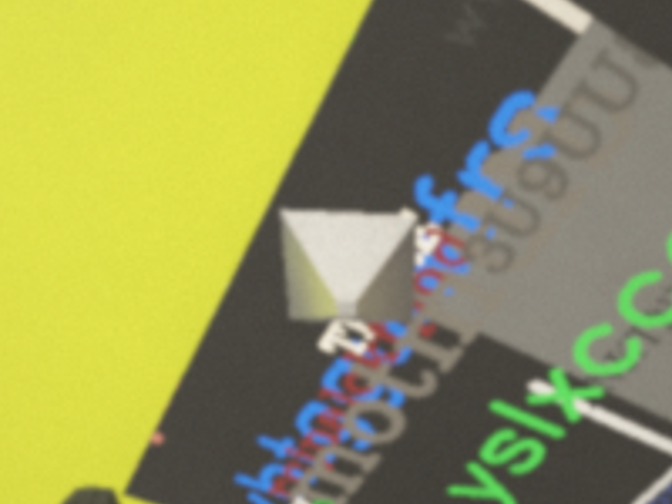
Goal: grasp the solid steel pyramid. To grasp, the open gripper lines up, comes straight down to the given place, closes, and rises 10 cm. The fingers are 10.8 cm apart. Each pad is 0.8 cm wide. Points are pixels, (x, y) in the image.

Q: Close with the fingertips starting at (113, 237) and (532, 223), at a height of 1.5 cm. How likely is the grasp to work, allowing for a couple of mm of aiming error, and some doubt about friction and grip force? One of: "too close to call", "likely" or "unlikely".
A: unlikely
